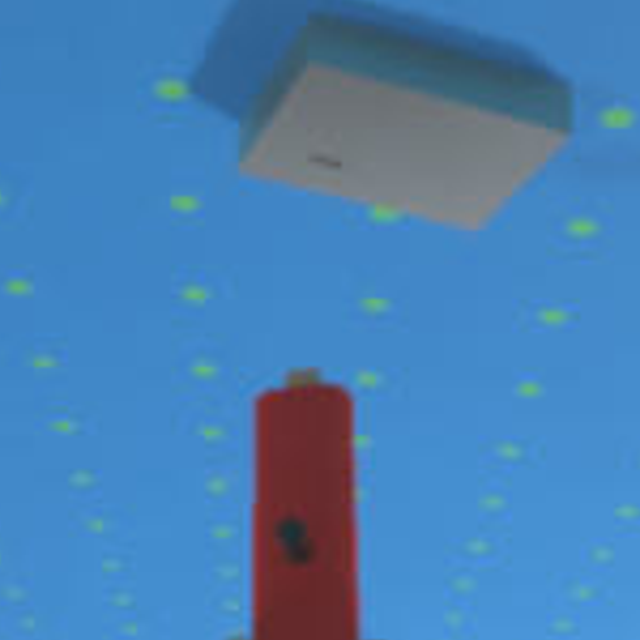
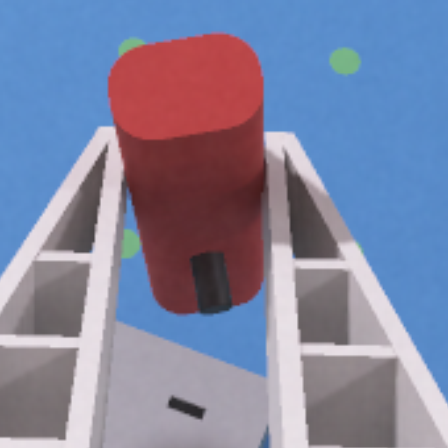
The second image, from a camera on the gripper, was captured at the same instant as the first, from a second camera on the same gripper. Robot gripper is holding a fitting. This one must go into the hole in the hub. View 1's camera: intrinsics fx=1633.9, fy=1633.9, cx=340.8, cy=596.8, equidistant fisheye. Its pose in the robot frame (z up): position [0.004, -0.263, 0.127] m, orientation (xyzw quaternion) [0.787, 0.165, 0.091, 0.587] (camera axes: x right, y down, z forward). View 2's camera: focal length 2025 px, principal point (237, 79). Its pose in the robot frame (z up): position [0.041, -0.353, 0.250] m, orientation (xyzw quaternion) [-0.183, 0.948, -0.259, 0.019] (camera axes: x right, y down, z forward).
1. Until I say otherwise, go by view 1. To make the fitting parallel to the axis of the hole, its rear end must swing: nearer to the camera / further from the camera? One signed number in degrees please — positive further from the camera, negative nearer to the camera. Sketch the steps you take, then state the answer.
If it were straight, the fitting would be seen about 65° from end-on
It's seen about 54° from end-on
Its rear end leans 65 - 54 = 11° nearer to the camera, so its tip points further from the camera
Final answer: +11
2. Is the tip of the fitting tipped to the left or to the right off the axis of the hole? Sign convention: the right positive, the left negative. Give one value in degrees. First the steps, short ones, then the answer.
Tip at (303, 370)
30 mm back along its center line: (305, 573)
If it were straight, that would be at (289, 591)
The difference has a component of 15.5 px to the right
At about 8.21 px/mm, that's 15.5 / 8.21 = 1.9 mm
Its rear end leans asin(1.9 / 30) = 4° that way, so its tip points to the left
Final answer: -4
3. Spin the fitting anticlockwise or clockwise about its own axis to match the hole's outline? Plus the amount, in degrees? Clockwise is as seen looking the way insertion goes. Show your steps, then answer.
Across its tip, its midline runs from (286, 372) to (319, 369)
Matched to the hole, that would run from (287, 367) to (318, 374)
So it's rolled about 31° anticlockwise
Final answer: 31 degrees clockwise
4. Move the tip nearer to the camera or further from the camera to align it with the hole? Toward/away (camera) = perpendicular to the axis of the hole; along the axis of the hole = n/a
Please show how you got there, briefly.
View 1: tip at (303, 370), hole at (325, 163)
View 2: tip at (207, 284), hole at (186, 407)
Let g be the gap along the axis, d the offset away from view 1's camera, and s the offset to the right in view 1
s ≈ -1.2 mm
In view 1 it looks 27.1 mm out along the axis: 0.85 g + 0.53 d = 27.1
In view 2 it looks 14.0 mm out along the axis: 0.36 g + 0.93 d - 0.05 s = 14.0
Solving: g = 29.7 mm, d = 3.5 mm
Final answer: nearer
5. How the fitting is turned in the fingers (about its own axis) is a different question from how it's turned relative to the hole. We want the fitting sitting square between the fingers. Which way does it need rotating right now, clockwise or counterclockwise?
It needs rotating clockwise, by 11°.
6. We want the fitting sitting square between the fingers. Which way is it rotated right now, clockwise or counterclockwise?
Right now it's rotated counterclockwise, by 11°.
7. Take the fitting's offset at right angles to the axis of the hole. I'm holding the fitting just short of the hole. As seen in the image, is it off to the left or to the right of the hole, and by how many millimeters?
To the left, 1.2 mm
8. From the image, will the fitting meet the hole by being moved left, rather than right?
No
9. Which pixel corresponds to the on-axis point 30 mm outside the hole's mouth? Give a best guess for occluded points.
(312, 361)
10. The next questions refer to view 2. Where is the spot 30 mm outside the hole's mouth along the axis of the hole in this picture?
(196, 312)
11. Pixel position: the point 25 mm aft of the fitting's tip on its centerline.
(201, 228)
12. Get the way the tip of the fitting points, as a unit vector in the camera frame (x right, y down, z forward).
[0.01, 0.33, 0.94]
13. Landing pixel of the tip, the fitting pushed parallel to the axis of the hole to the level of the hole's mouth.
(196, 381)
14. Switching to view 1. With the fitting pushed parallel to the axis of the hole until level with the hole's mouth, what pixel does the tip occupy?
(316, 176)
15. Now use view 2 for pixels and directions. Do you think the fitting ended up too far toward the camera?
No
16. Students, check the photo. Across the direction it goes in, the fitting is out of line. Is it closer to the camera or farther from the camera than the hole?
Farther
